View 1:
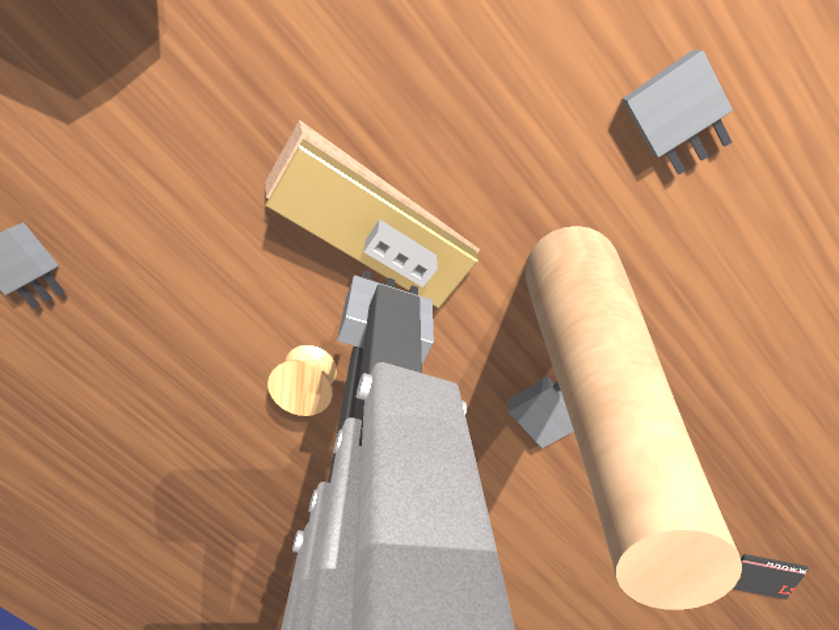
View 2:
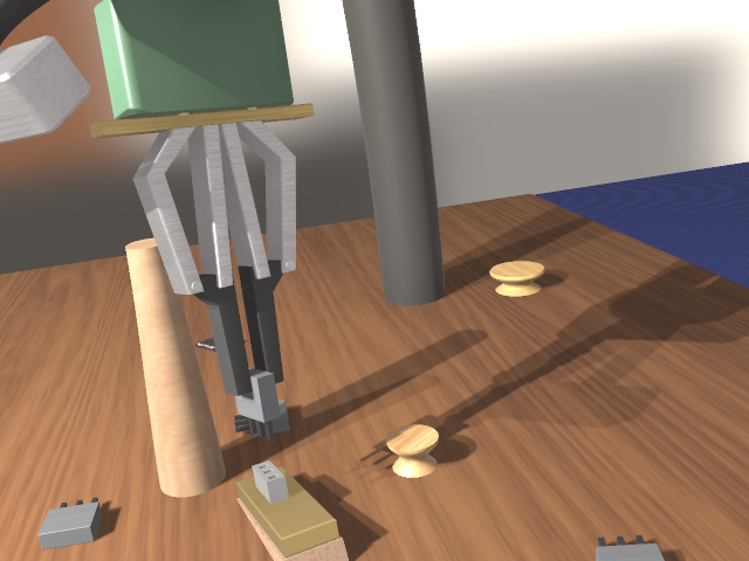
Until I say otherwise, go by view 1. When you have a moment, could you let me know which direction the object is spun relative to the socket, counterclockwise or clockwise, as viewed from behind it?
Counterclockwise

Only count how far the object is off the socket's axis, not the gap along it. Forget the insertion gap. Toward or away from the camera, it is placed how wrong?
Too much toward the camera

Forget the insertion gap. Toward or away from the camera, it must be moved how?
Away from the camera

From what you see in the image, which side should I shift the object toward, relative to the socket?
The right

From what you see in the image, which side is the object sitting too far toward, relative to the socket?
The left
